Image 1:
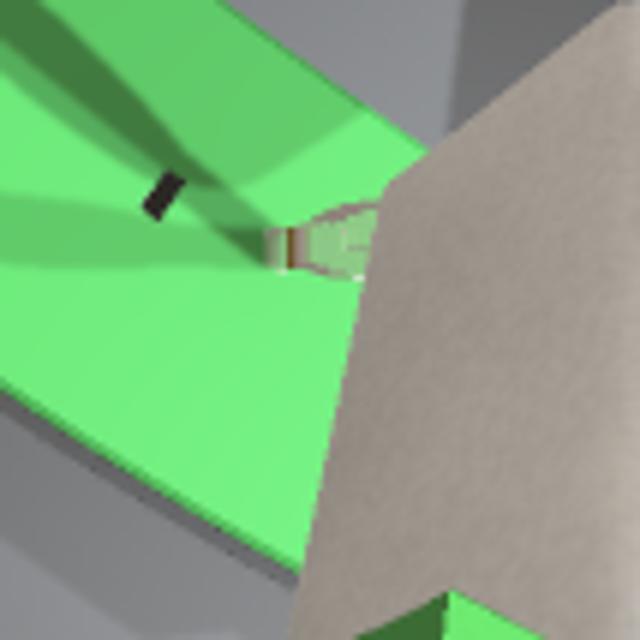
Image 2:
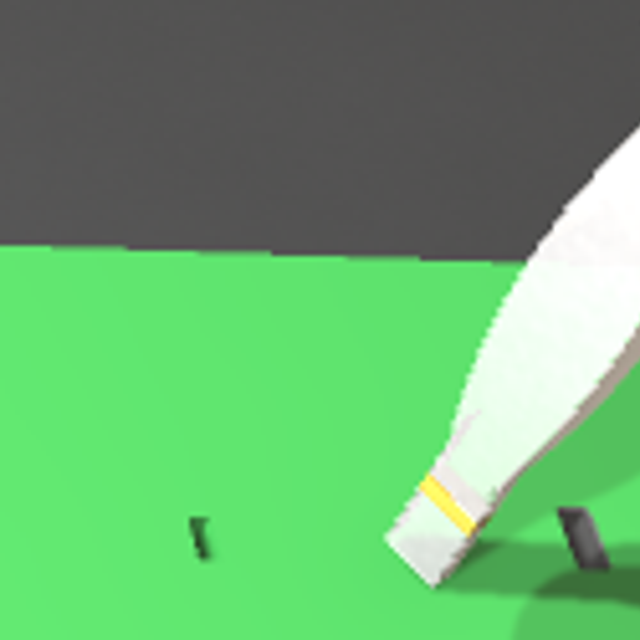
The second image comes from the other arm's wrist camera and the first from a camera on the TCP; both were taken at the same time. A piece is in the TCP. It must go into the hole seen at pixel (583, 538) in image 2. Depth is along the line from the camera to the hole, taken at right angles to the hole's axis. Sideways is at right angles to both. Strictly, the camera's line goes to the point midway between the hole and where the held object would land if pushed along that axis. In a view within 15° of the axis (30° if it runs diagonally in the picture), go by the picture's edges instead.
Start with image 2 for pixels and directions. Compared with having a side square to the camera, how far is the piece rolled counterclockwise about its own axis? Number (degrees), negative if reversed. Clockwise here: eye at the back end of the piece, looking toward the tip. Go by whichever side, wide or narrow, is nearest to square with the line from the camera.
-18

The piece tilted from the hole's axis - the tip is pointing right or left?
Left

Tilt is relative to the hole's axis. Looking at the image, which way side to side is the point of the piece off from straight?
Left

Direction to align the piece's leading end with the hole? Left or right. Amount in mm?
Right, 6.7 mm

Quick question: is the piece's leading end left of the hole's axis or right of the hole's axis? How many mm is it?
Left, 6.7 mm

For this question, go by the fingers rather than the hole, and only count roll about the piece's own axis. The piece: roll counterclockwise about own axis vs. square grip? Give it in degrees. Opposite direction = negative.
31

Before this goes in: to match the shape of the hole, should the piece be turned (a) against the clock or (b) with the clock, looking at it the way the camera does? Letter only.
b

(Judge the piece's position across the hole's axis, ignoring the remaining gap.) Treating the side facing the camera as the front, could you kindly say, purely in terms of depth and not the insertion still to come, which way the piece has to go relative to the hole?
Toward the back

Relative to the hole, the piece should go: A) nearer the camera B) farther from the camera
B

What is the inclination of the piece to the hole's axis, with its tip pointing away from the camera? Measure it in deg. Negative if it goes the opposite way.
3

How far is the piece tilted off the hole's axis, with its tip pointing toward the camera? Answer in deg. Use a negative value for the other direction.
-3
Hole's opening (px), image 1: (162,195)
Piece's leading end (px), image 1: (274,249)
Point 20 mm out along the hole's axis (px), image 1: (236,192)
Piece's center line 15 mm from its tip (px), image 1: (345,244)
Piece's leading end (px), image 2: (416,559)
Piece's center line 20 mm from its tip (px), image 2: (589,305)
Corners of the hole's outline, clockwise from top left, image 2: (557,509), (587,509), (610,568), (579,568)
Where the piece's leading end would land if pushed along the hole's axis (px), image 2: (414,562)
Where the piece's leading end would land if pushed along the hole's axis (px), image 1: (273,249)
